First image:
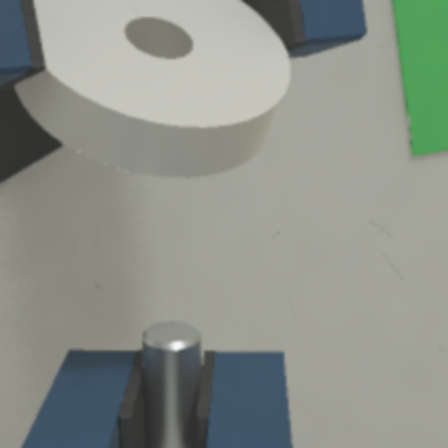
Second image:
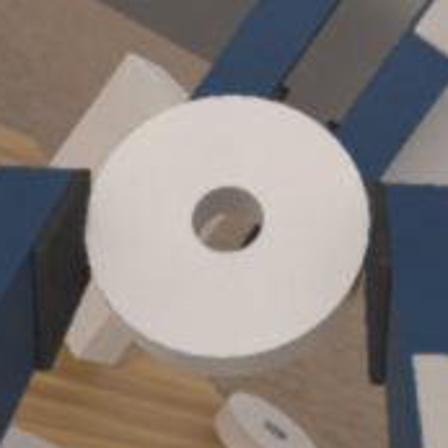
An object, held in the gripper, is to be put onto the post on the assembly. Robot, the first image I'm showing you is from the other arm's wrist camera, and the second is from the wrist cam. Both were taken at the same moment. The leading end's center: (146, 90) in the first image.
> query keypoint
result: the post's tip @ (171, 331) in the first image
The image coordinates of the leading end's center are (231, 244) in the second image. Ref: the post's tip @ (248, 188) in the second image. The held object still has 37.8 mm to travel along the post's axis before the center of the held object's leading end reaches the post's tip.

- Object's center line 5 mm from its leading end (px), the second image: (229, 231)
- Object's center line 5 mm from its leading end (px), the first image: (152, 62)
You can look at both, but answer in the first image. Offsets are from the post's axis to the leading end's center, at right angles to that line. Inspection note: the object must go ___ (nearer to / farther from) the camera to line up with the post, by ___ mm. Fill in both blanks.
Nearer to, 6.1 mm
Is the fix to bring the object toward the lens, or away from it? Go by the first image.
Toward the lens, 6.1 mm.
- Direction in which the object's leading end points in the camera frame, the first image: [-0.27, 0.66, 0.70]
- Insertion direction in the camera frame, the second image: [-0.02, 0.03, 1.00]
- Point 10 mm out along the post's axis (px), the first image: (170, 274)
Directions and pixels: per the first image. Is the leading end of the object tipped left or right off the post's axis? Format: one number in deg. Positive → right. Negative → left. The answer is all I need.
-13
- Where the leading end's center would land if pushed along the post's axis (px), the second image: (246, 226)
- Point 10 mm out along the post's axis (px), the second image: (245, 190)
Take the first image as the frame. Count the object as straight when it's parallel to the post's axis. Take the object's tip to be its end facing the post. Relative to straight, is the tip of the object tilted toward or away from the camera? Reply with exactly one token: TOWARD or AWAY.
AWAY
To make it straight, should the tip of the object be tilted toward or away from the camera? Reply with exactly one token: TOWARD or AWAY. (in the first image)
TOWARD
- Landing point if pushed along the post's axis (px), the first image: (152, 316)
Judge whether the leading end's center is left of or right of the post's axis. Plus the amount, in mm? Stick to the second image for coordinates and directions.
0.3 mm left
